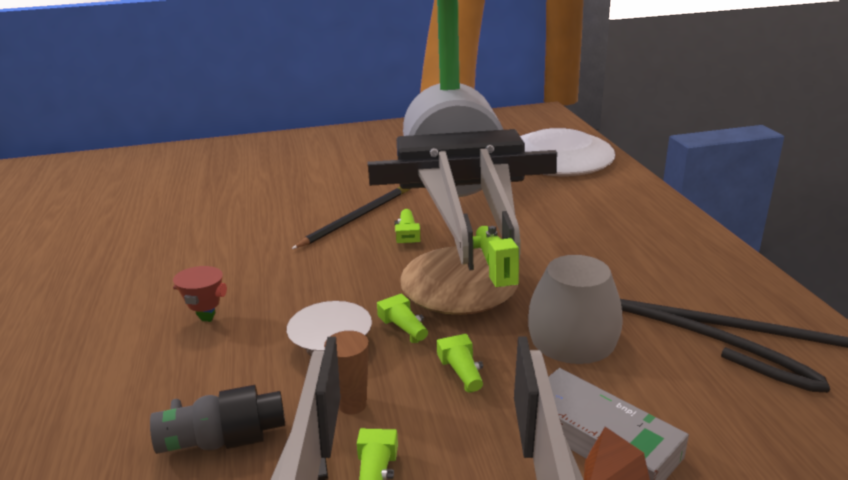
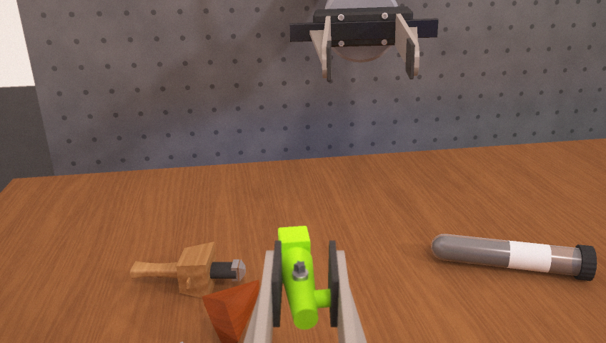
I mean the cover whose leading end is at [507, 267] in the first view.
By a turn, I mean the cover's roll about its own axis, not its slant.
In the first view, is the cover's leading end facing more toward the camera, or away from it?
toward
